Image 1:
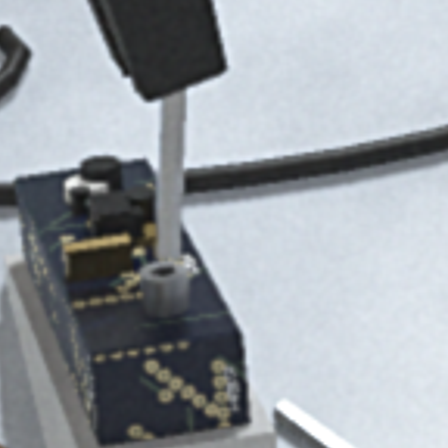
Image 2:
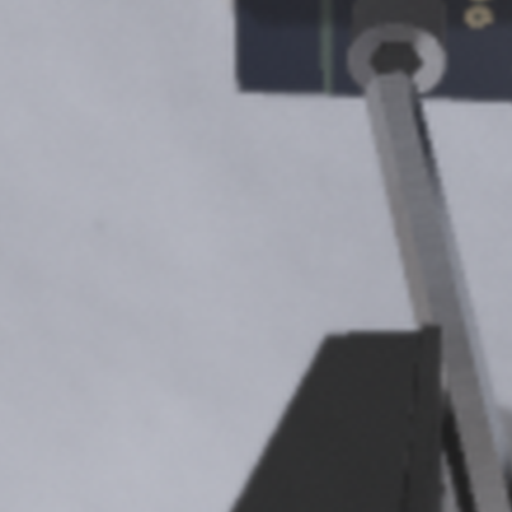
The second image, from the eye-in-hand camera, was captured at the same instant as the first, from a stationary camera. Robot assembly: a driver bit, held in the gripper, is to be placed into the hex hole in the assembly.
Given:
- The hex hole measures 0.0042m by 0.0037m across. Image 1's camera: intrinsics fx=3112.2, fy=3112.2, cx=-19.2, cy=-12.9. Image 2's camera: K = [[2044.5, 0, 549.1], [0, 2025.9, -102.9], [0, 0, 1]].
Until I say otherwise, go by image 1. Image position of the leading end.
[166, 258]

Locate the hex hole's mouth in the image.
[163, 271]

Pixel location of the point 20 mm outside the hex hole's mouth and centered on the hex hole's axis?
[151, 146]

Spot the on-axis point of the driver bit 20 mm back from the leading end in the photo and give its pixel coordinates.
[172, 124]

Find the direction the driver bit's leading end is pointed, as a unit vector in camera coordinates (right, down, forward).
[-0.04, 1.00, 0.05]

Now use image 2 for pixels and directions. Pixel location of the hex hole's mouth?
[396, 61]

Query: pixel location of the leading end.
[389, 86]

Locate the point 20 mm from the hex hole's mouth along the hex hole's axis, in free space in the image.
[381, 251]

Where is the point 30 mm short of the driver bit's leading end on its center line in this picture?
[474, 442]

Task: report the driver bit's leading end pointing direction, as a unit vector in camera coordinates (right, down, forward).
[-0.23, -0.69, 0.68]

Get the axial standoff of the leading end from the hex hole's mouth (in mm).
2.1 mm

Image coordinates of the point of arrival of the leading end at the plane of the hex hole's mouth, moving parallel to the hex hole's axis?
[390, 68]

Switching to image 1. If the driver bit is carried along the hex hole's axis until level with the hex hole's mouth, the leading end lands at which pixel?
[168, 271]

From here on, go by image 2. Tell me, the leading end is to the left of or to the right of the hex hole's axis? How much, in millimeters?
left, 0.3 mm

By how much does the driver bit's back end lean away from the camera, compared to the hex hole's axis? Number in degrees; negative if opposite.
10

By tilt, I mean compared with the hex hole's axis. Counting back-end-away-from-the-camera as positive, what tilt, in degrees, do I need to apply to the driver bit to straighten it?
-10 degrees

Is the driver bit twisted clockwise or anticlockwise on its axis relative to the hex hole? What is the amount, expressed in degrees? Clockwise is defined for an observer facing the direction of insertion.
anticlockwise, 3°
